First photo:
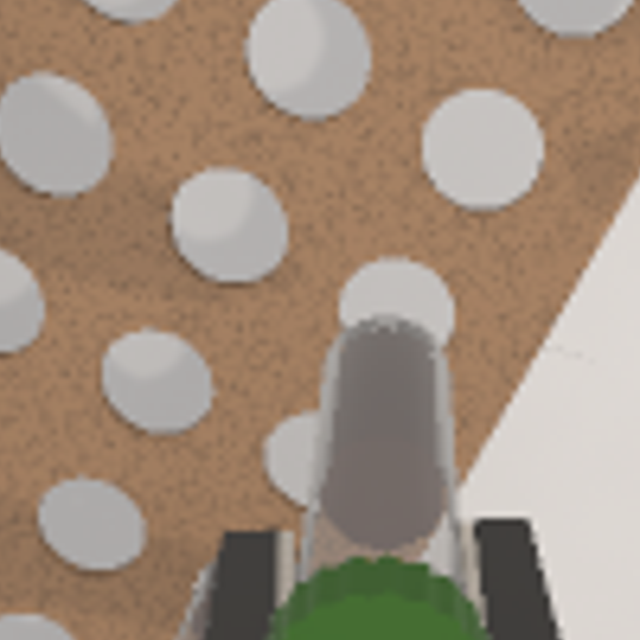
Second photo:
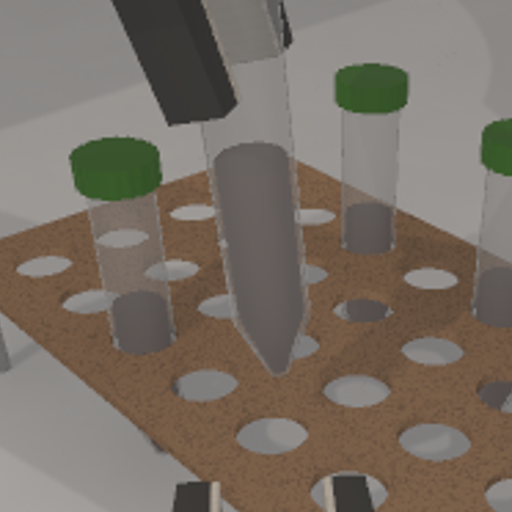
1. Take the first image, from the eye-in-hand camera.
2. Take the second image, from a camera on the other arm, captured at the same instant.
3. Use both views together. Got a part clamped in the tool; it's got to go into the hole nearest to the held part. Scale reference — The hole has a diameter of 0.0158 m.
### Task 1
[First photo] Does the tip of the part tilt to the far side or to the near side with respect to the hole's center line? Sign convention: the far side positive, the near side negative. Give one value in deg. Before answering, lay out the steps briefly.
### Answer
If it were straight, the part would be seen about 19° from end-on
It's seen about 21° from end-on
Its rear end leans 21 - 19 = 2° to the far side, so its tip points to the near side
Final answer: -2
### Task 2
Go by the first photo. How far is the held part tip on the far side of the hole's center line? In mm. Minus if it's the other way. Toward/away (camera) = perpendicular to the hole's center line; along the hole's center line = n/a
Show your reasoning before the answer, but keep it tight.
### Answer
The first photo: tip at (388, 336), hole at (396, 316)
The second photo: tip at (278, 371), hole at (271, 430)
Let g be the gap along the axis, d the offset away from the first photo's camera, and s the offset to the right in the first photo
s ≈ -0.4 mm
In the first photo it looks 2.6 mm out along the axis: 0.31 g + 0.95 d = 2.6
In the second photo it looks 11.8 mm out along the axis: 0.79 g + 0.4 d - 0.47 s = 11.8
Solving: g = 15.9 mm, d = -2.5 mm
Final answer: -2.5
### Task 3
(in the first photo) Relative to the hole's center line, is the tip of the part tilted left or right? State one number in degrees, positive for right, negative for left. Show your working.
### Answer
Tip at (388, 336)
50 mm back along its center line: (382, 519)
If it were straight, that would be at (346, 501)
The difference has a component of 39.2 px right
At about 10.39 px/mm, that's 39.2 / 10.39 = 3.8 mm
Its rear end leans asin(3.8 / 50) = 4° that way, so its tip points left
Final answer: -4
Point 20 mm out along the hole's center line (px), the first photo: (384, 366)
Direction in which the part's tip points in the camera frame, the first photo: [-0.06, -0.49, 0.87]
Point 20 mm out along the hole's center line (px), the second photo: (266, 351)
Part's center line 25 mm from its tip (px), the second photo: (264, 261)
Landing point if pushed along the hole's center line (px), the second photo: (282, 433)
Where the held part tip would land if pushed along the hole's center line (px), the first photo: (397, 298)
